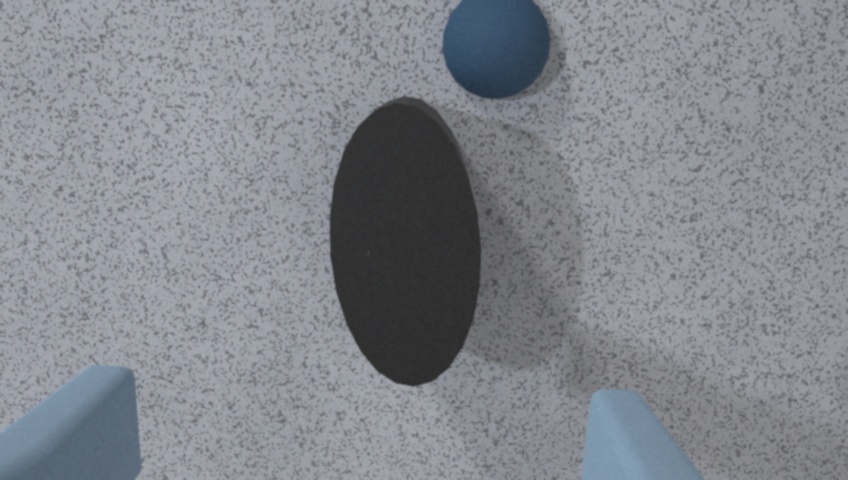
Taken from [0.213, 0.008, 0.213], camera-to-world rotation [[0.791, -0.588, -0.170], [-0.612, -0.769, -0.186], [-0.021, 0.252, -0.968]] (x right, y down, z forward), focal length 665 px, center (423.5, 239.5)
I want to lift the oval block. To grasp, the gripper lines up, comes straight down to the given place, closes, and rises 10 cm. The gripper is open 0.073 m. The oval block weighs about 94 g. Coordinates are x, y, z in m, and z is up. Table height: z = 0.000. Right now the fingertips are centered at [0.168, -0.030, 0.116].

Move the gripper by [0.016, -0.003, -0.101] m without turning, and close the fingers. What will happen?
It's held firmly, and lifts cleanly.
